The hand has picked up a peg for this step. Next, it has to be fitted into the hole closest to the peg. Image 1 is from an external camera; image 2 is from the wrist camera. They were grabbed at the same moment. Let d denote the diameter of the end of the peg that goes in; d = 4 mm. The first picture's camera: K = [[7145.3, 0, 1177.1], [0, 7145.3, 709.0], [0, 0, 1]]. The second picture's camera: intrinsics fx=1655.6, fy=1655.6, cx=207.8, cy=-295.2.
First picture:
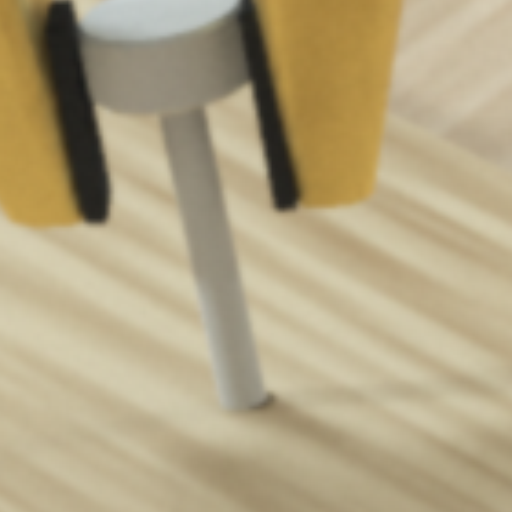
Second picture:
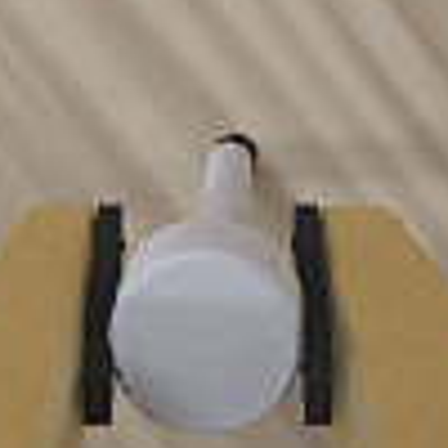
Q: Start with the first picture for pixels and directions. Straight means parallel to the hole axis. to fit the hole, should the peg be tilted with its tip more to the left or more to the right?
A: left
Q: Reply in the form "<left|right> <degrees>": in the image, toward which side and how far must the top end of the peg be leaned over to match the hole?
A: right 4
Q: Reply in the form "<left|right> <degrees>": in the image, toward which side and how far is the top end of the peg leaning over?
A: left 4
